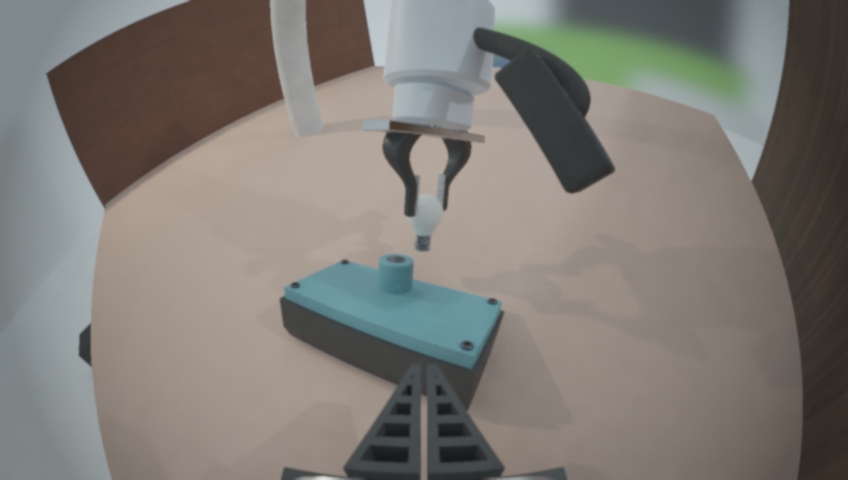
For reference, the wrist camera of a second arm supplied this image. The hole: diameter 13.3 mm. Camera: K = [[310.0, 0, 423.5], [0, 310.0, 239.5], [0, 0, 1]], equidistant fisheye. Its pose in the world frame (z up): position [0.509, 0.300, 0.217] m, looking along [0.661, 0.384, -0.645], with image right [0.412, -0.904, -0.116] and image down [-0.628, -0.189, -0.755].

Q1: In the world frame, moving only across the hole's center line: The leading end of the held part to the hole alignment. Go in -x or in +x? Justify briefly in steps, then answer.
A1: Move right ≈ -16.7 mm, along [0.40, -0.90, -0.19]
Move away from the camera ≈ -22.2 mm, along [0.81, 0.44, -0.39]
x: -16.7 × 0.4 + -22.2 × 0.81 = -24.7 mm
So: -x
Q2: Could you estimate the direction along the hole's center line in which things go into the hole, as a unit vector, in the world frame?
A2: [-0.44, 0.00, -0.90]
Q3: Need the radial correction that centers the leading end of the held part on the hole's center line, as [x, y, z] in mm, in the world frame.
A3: [-24.6, 5.2, 11.9]
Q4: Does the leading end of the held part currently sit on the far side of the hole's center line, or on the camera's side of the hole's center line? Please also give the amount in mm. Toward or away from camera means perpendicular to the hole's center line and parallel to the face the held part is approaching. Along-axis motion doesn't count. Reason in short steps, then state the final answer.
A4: Leading end at (422,249), hole at (396,259)
Gap along the axis ≈ 0.2 mm
Pushed straight in, it lands at (422,249)
Its miss has a component of 11.2 px away from the camera
Scale that way ≈ 0.5 px/mm
Offset = 11.2 / 0.5 = 22.4 mm
So: far side, 22.4 mm
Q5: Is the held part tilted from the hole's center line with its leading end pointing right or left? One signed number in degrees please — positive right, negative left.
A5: 0
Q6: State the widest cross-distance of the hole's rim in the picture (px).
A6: 21 px
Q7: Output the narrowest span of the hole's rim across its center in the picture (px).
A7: 7 px
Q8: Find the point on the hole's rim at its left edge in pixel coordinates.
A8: (386,258)
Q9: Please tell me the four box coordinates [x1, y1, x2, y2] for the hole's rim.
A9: [386, 255, 406, 263]
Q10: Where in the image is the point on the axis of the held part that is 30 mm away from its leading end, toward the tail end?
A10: (425,207)
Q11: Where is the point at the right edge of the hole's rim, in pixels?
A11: (406,259)
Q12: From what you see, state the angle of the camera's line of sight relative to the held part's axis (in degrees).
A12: 71°
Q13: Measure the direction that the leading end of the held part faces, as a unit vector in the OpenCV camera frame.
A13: [-0.08, 0.95, 0.29]
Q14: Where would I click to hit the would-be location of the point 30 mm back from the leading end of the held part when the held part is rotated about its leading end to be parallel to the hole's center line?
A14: (425,207)
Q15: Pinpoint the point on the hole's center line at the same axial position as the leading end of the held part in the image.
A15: (396,259)
